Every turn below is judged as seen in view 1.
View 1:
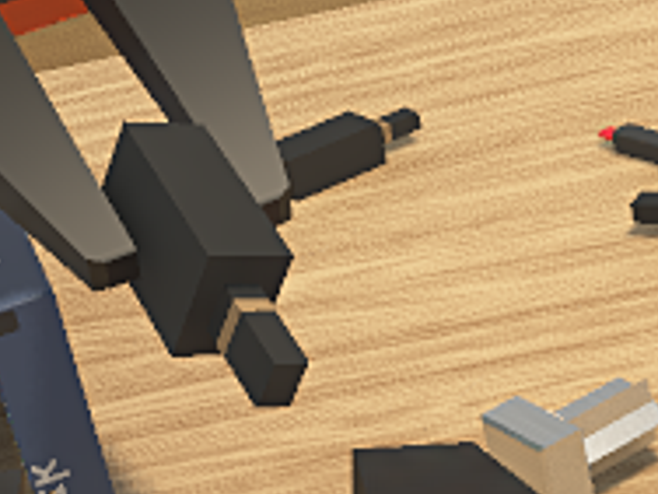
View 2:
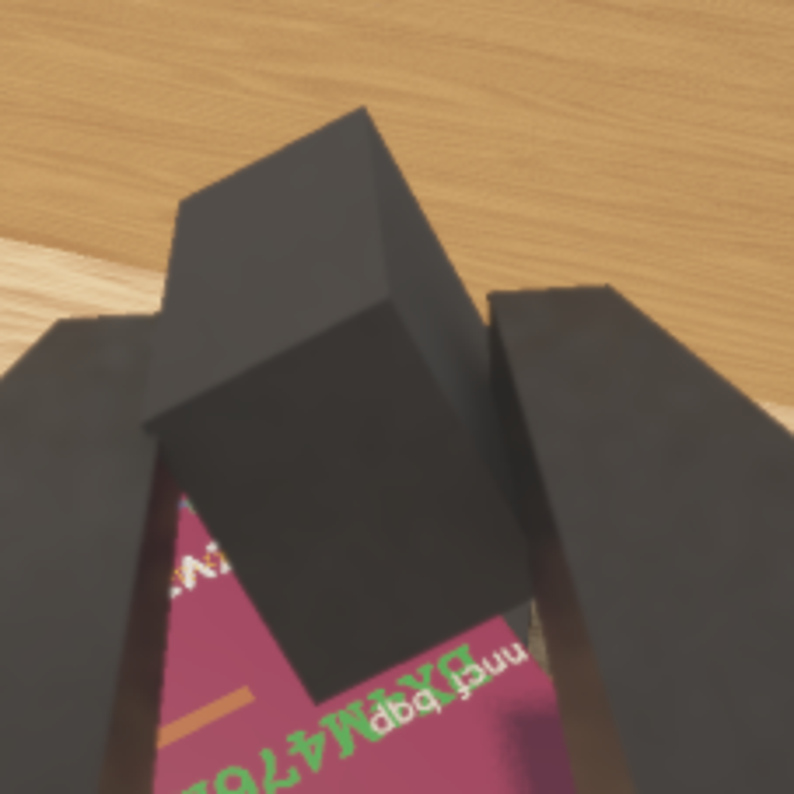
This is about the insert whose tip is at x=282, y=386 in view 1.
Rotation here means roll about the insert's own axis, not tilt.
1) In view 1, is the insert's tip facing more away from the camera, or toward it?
Toward
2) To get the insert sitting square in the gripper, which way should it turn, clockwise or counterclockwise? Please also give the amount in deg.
Counterclockwise, 25.1°
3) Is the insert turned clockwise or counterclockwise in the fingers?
Clockwise
